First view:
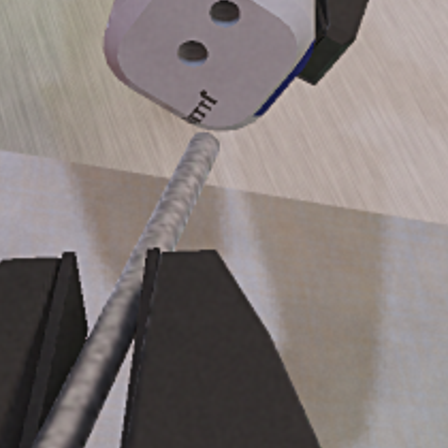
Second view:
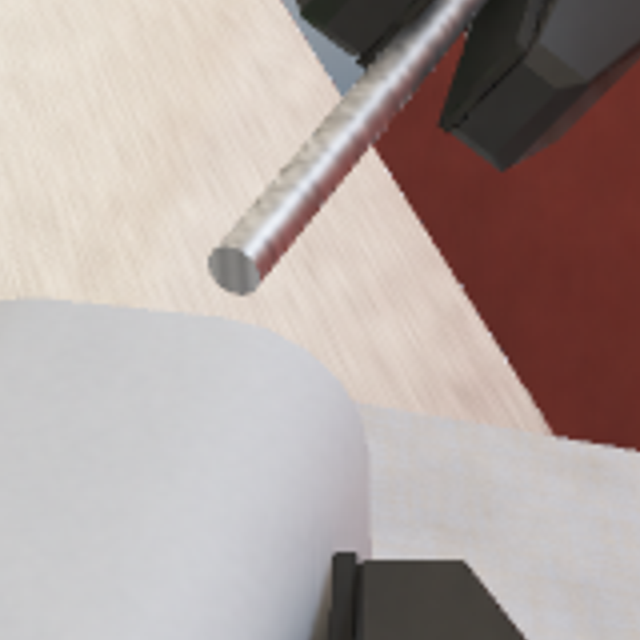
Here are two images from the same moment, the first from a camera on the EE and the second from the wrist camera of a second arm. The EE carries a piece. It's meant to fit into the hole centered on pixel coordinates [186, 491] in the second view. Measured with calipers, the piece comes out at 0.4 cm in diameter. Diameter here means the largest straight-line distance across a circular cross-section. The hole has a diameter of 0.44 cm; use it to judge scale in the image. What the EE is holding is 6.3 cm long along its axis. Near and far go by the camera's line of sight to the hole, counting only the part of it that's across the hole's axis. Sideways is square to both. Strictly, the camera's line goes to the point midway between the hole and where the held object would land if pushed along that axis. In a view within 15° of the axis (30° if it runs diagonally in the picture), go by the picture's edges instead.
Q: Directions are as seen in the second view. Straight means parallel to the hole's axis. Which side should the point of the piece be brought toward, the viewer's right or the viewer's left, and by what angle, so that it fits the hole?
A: The viewer's right, 9°
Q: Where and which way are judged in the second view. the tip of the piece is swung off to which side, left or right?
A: left
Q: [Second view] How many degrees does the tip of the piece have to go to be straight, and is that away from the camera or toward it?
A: 8°, toward the camera
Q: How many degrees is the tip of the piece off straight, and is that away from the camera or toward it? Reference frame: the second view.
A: 8°, away from the camera
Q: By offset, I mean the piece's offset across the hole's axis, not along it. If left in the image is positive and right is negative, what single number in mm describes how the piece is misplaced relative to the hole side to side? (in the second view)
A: +3.5 mm
